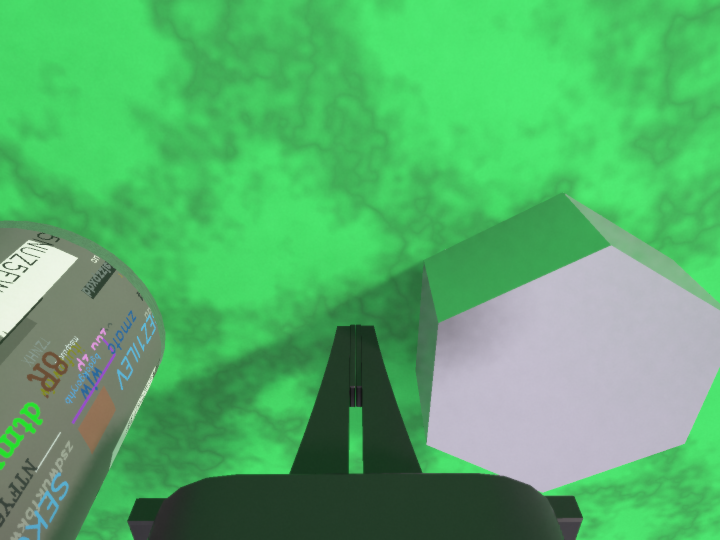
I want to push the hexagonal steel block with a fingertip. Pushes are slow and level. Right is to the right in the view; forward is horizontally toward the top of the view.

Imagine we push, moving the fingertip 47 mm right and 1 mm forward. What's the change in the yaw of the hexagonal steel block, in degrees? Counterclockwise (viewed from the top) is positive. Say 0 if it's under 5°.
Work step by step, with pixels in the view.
The push goes from (355, 333) to (505, 330).
In the view, it goes mostly right.
The center of mass is at (552, 350). Projected to the push's height, it's at (543, 332).
The push's line passes through the center of mass.
Pushing right, through the center of mass, slides it with almost no turn.
Answer: 0
